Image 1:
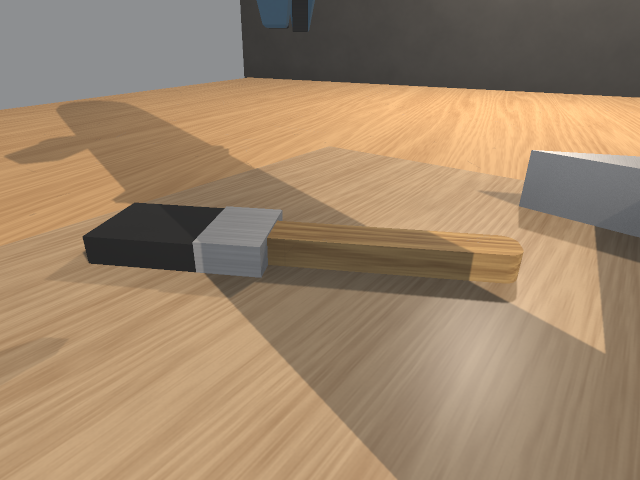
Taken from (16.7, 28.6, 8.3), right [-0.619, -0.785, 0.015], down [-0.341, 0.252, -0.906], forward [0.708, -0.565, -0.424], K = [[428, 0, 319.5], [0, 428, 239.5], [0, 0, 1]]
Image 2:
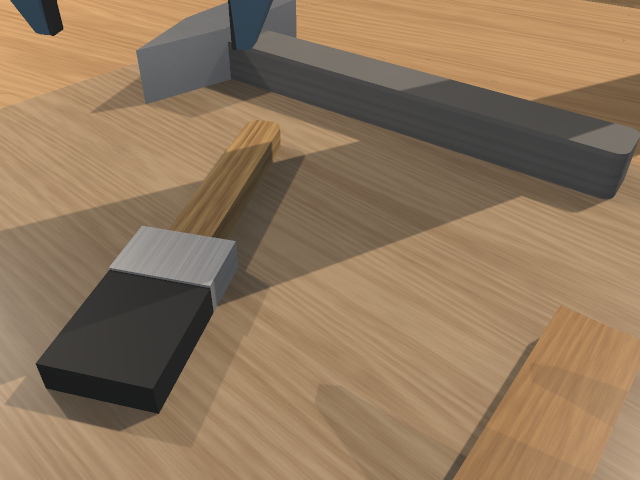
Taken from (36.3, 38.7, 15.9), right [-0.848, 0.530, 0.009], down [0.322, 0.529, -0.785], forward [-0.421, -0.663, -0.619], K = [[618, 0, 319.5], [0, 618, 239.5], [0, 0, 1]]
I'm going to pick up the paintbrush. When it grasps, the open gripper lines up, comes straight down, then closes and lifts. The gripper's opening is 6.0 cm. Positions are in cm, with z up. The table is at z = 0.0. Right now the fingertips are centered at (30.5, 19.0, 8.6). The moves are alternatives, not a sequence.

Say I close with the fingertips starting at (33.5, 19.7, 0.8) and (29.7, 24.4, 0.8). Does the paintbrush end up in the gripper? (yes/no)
yes

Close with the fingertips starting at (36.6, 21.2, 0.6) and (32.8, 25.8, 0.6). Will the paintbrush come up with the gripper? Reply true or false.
true

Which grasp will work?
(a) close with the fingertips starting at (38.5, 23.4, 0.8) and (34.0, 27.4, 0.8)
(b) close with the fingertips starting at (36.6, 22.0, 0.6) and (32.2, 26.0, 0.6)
(b)
